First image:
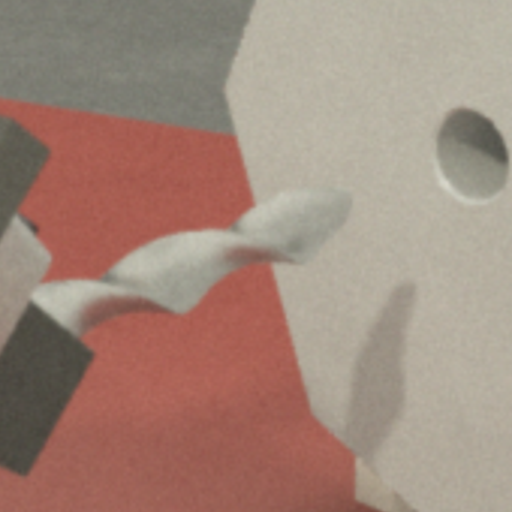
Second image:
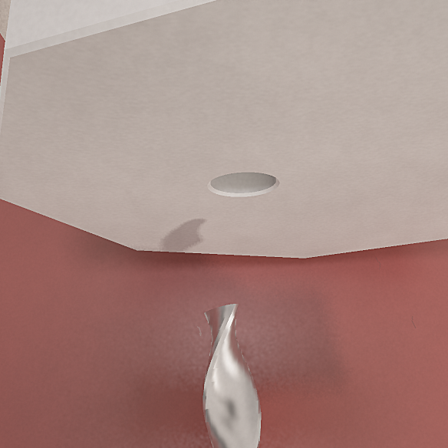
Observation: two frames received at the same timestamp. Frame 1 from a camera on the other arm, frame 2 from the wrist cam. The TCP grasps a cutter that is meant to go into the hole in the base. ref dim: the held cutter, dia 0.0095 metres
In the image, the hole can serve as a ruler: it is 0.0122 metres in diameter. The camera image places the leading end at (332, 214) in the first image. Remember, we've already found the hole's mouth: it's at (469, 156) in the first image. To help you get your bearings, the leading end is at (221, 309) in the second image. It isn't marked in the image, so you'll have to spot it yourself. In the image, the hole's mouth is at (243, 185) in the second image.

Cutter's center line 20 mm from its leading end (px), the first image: (233, 252)
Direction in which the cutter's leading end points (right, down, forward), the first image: [0.72, -0.17, 0.67]
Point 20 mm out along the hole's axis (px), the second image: (248, 295)
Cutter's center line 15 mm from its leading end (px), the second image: (231, 400)
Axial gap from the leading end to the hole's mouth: 21.3 mm
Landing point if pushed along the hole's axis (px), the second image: (217, 194)
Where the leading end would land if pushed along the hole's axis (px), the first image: (439, 180)
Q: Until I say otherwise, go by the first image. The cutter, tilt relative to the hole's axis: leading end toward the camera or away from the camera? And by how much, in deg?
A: 4° away
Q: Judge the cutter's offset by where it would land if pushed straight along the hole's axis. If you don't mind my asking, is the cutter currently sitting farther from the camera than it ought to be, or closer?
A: farther
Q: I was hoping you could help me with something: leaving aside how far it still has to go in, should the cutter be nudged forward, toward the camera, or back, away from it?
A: forward
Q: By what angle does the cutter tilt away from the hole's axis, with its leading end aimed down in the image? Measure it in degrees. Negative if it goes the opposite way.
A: -2
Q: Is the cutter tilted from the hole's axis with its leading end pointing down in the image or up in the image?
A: Up
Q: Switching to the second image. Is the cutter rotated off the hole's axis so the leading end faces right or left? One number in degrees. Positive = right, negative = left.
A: -5
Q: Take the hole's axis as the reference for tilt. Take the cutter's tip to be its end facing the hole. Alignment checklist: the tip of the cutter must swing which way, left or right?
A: right
